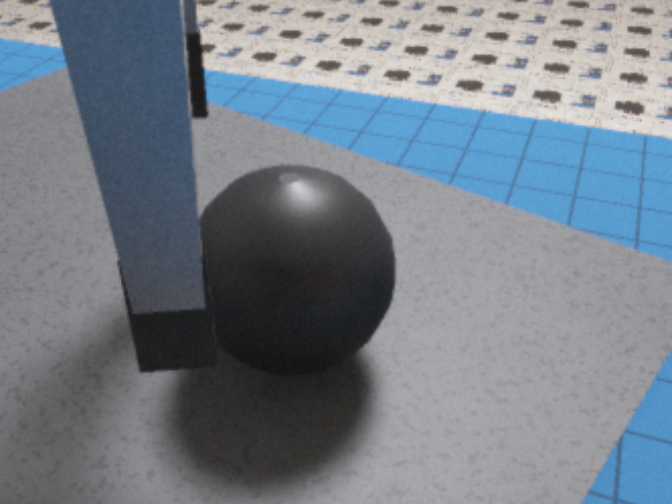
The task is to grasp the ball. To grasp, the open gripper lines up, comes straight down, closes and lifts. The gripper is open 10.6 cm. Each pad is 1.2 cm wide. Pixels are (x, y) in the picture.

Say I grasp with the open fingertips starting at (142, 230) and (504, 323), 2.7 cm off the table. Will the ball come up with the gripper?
Yes
